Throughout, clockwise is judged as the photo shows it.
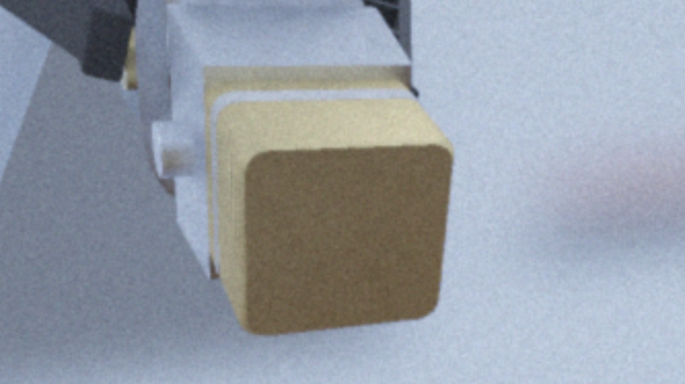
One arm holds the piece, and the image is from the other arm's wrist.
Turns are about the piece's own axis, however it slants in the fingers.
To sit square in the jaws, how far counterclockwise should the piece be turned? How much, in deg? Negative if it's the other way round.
-14.4
